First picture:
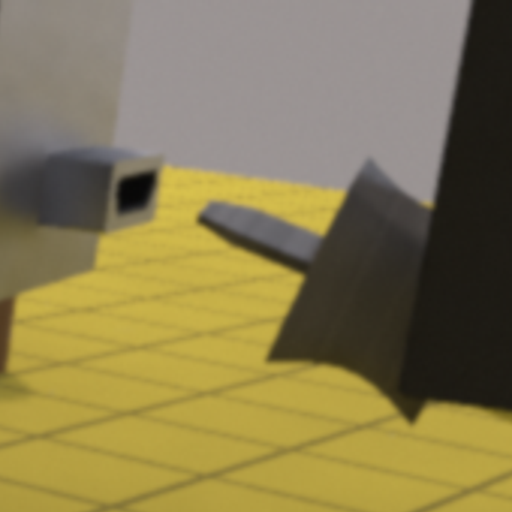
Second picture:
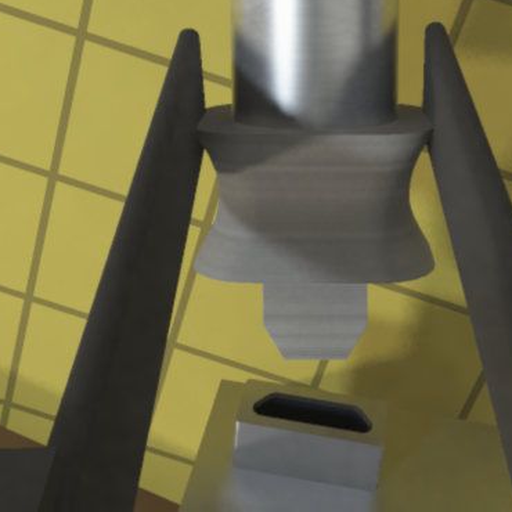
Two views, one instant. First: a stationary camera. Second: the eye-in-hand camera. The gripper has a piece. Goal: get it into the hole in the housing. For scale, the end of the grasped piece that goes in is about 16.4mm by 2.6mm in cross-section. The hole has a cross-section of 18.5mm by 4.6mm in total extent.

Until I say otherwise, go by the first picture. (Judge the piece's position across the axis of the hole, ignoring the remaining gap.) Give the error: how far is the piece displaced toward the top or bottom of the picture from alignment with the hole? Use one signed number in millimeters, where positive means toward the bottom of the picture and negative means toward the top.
+1.4 mm

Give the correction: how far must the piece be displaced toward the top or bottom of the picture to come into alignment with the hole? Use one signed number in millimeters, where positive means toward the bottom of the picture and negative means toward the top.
-1.4 mm

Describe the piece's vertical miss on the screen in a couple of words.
Too far down

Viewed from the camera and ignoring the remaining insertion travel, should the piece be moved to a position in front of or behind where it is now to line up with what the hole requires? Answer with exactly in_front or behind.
in_front

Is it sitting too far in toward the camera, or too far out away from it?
Too far out away from it

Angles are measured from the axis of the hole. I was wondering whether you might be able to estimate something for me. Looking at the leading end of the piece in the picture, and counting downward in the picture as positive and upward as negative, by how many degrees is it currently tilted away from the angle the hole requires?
-15°

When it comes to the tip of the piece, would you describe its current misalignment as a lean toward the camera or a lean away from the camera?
Toward

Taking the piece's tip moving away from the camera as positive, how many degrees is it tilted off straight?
-10°

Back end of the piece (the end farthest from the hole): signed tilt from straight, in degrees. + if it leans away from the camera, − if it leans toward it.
10°
